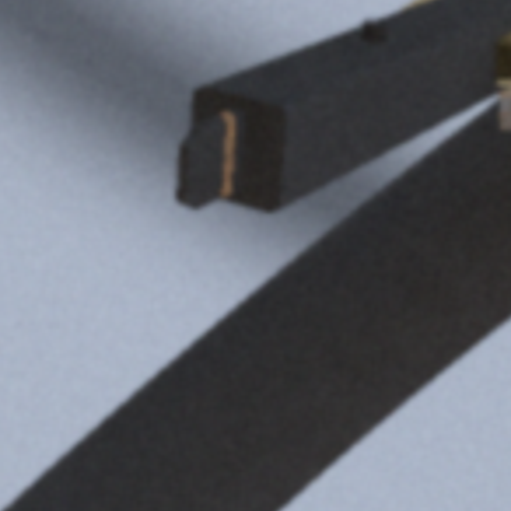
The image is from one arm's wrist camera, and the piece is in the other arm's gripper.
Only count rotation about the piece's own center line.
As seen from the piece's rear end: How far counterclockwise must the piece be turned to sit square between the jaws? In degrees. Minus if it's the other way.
-9.7
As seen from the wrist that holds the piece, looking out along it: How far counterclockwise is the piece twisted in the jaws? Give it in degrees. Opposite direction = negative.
9.7
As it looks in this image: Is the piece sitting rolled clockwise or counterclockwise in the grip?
clockwise
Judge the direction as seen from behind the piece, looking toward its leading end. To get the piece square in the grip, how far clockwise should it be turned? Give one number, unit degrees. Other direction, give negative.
9.7
